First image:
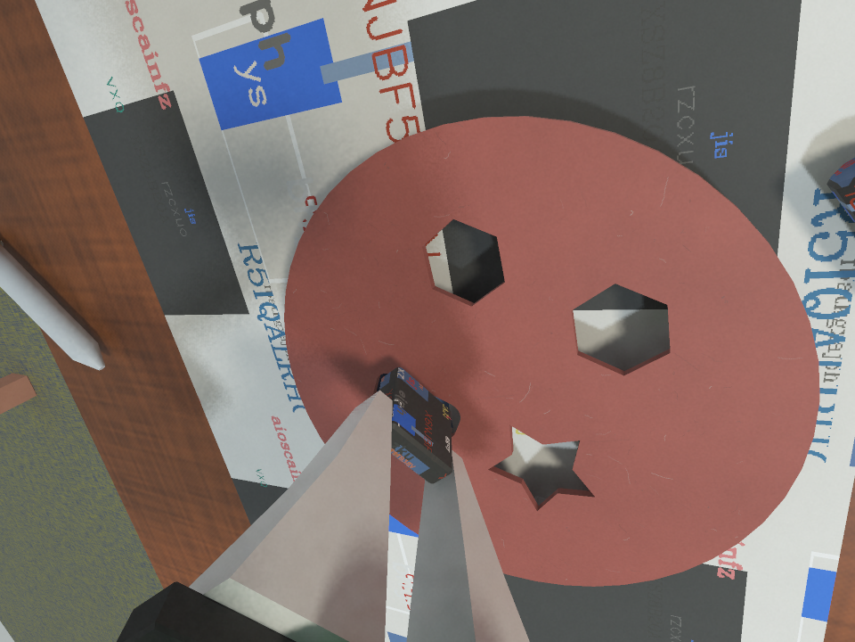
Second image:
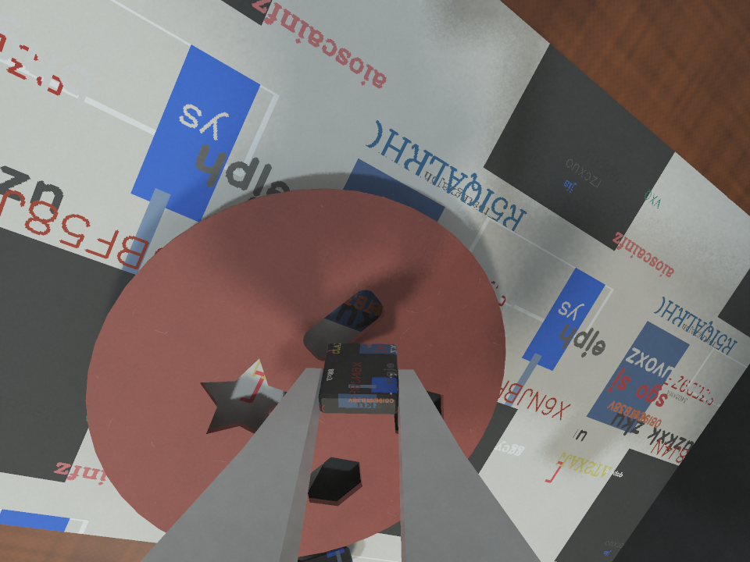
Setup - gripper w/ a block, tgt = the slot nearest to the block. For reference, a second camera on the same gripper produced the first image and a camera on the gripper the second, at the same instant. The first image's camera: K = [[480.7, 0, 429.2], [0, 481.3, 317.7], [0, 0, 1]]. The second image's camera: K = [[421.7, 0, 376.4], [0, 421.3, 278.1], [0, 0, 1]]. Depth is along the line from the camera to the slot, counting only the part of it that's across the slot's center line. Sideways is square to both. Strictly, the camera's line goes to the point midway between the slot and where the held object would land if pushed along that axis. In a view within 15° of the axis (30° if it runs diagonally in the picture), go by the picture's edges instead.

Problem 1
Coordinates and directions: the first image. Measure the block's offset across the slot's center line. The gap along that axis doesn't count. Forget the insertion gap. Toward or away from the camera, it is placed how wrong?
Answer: Too much toward the camera
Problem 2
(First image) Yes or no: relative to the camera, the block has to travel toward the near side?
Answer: No
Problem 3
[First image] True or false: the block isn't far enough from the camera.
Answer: True
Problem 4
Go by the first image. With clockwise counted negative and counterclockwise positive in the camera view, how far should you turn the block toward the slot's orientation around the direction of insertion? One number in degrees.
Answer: +33.0°
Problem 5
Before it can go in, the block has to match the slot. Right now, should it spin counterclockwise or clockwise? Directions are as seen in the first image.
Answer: counterclockwise
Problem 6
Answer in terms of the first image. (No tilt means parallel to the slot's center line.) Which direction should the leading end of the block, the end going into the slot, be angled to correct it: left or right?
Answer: right
